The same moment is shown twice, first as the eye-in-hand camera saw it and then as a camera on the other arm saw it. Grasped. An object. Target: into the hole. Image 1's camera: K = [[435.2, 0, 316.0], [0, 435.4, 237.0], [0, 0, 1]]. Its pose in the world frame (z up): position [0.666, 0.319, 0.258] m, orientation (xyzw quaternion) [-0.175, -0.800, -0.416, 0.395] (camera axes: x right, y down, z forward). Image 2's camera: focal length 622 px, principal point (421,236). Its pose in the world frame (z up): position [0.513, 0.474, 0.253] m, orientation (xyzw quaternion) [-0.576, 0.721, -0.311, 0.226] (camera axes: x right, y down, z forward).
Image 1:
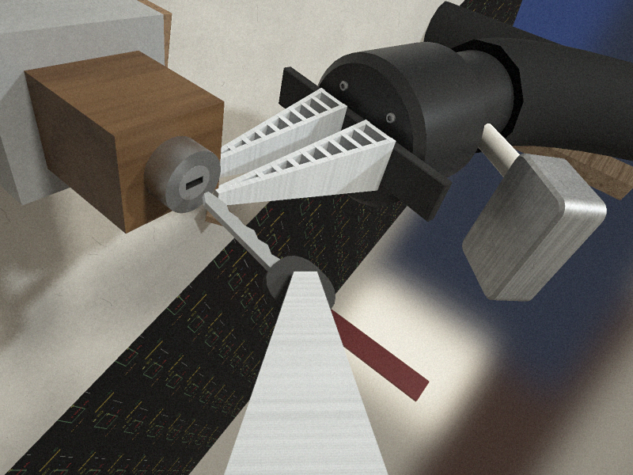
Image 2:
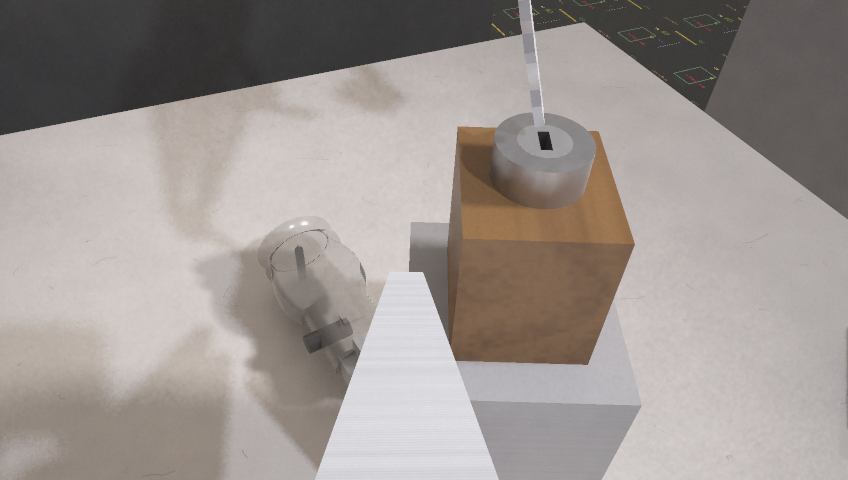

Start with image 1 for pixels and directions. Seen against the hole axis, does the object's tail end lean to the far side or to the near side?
far side
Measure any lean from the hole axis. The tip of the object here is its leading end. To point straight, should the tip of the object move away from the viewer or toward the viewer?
away
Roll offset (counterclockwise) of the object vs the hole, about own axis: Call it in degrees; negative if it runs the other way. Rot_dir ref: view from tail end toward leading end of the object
-6
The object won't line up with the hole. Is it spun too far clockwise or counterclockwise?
It's spun 6° too far clockwise.
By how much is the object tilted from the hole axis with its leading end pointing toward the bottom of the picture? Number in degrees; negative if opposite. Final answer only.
-9
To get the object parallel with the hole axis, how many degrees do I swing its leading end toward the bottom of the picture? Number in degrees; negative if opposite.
9
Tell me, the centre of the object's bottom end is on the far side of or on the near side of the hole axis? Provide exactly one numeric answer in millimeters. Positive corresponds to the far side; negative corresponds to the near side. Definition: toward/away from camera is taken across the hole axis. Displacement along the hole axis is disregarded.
2
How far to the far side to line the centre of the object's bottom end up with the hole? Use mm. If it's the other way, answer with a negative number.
-2
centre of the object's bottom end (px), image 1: (205,194)
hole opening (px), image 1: (194,182)
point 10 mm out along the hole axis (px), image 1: (217,198)
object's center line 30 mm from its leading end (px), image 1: (272,261)
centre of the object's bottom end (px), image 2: (539,123)
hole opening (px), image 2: (545,140)
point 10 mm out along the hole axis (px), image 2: (553,100)
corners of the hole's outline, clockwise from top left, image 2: (537,131), (548,131), (553,150), (540,150)
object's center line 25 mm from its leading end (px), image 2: (525,13)
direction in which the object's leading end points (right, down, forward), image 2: [0.23, 0.68, 0.70]
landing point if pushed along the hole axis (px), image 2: (536,141)
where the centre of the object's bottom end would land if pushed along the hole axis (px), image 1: (195,187)
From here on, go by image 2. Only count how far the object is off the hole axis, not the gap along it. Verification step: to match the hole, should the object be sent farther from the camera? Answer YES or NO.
YES
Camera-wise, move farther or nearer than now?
Farther
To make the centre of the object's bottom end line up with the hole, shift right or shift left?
right
